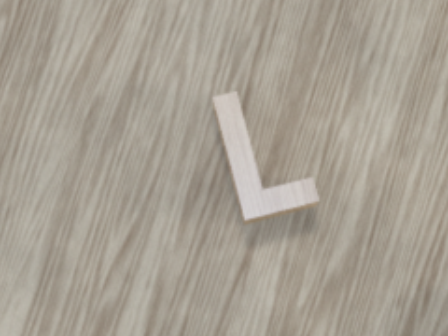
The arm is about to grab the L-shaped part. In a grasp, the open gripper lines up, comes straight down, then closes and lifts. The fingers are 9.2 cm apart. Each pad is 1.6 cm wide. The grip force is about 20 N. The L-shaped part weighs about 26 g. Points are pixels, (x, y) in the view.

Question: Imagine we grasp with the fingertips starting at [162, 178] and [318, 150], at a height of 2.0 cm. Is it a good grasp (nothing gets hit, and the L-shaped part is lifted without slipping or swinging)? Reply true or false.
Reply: true
